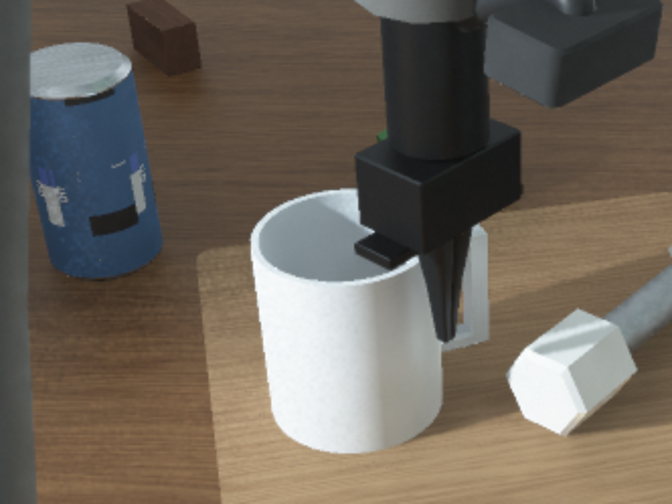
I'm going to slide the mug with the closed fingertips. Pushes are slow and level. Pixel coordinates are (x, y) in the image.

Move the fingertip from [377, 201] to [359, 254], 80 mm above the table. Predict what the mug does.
It slides along with almost no turn.
